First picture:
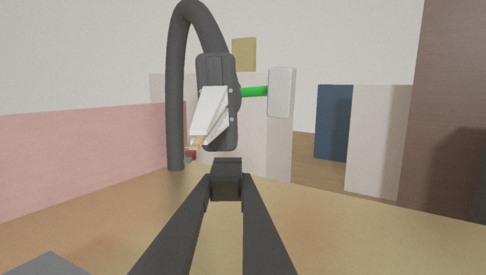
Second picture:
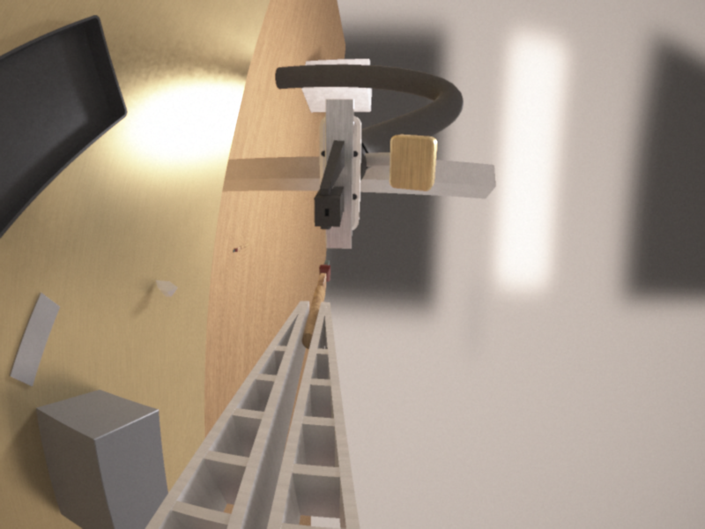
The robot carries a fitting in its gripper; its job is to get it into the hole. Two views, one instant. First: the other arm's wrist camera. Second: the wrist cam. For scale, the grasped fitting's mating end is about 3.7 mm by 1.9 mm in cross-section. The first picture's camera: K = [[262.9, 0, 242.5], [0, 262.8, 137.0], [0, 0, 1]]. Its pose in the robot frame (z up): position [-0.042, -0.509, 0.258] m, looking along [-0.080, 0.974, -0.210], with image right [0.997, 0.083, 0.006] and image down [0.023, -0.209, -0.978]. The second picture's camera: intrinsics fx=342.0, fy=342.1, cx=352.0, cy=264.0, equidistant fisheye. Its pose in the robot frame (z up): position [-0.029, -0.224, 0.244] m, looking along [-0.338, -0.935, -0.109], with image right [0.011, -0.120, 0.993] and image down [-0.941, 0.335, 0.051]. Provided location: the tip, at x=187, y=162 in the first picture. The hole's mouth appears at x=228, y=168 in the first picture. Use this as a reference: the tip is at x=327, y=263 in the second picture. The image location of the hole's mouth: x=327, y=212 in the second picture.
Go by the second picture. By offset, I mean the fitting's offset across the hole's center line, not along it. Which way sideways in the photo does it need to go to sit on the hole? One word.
left

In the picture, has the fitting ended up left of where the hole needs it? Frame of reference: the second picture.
No

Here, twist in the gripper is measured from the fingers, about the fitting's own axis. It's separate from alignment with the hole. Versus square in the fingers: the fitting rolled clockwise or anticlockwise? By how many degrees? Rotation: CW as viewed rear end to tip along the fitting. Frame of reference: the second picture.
Can't tell exactly from this view: somewhere between 24° clockwise and 7° anticlockwise. A closer look or another angle would help.

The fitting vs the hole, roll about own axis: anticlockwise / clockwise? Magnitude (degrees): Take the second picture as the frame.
Unclear from this view: probably between 26° clockwise and 6° anticlockwise. I'd look again from closer, or from another side.

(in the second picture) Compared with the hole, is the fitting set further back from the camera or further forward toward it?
Further back
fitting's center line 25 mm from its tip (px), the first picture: x=195, y=146
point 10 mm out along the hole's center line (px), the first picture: x=229, y=160
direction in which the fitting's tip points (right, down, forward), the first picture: [-0.01, 0.30, -0.95]
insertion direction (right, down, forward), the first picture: [-0.01, 0.29, -0.96]
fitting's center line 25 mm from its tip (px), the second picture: x=321, y=288
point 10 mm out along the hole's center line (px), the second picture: x=324, y=218
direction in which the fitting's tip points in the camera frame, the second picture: [0.03, -0.41, 0.91]
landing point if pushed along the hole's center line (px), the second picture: x=328, y=257
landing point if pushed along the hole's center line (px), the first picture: x=184, y=167
